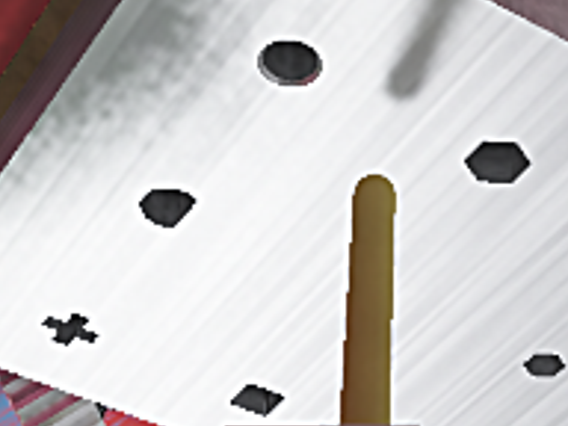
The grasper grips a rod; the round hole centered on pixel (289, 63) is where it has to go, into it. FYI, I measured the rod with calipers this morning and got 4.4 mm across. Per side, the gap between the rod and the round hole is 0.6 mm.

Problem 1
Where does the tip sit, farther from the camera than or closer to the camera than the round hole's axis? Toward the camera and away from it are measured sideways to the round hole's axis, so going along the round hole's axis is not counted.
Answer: Farther

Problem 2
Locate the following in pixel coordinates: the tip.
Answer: (375, 179)

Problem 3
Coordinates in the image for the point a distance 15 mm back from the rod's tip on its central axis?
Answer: (369, 299)

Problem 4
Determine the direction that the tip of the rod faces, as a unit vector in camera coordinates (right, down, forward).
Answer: [-0.02, -0.62, 0.78]

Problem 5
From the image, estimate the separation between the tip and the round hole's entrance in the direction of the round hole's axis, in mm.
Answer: 5.7

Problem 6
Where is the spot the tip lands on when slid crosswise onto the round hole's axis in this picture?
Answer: (283, 103)

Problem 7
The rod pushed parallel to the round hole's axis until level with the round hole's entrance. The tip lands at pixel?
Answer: (378, 138)
